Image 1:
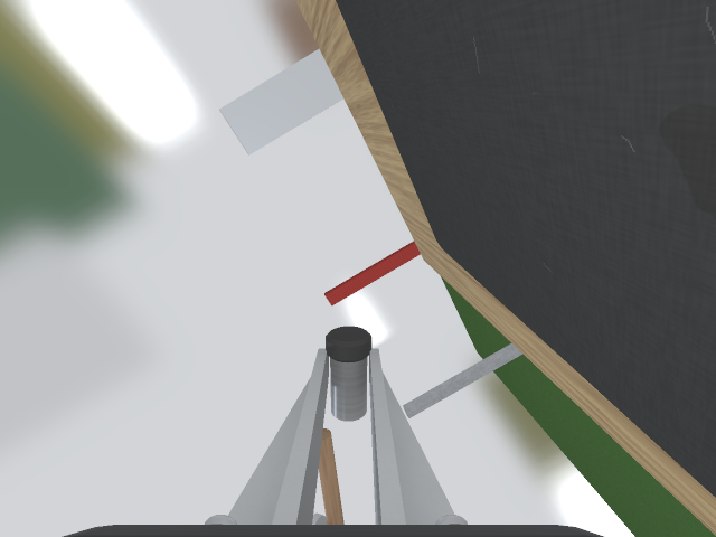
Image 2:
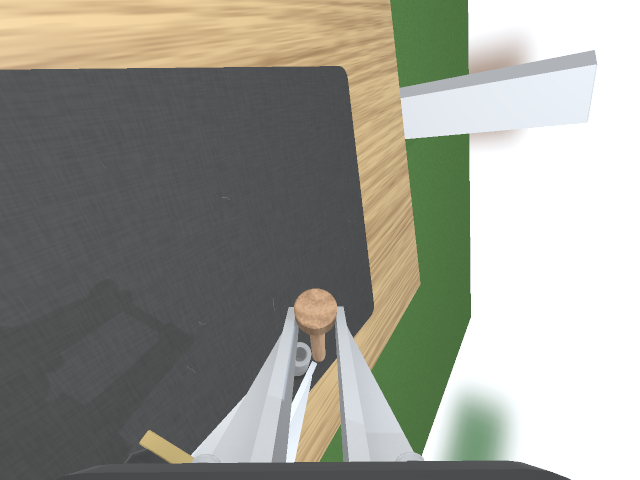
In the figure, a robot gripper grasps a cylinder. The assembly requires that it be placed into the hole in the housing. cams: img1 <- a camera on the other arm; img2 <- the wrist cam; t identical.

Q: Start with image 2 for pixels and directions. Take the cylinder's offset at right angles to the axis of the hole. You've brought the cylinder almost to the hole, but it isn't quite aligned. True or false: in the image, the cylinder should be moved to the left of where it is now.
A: True
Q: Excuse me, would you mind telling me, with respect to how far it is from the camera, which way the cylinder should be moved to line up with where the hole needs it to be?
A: Farther from the camera
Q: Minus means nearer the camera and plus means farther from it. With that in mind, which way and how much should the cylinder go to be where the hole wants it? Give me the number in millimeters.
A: +1.0 mm
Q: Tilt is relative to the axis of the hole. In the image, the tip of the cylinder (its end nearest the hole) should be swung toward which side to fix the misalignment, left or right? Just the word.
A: left
